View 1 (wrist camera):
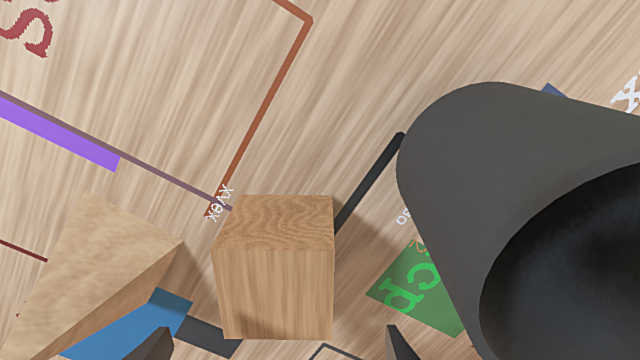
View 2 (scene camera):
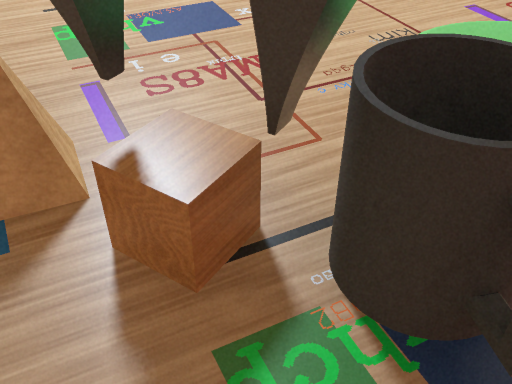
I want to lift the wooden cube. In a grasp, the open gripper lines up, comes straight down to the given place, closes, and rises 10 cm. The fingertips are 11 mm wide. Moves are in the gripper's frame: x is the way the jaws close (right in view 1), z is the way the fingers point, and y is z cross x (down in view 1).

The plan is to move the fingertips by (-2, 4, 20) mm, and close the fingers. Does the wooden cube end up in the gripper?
No.

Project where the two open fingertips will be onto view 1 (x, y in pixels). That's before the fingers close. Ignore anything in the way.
(189, 302) and (371, 300)

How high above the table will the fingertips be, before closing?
51 mm

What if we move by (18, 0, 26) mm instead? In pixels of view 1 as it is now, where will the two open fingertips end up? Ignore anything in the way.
(240, 283) and (417, 281)

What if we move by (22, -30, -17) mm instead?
(203, 308) and (490, 305)

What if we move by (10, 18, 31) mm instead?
(231, 307) and (394, 305)

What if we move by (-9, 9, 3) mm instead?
(155, 347) and (357, 346)

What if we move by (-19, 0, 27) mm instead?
(156, 283) and (330, 281)
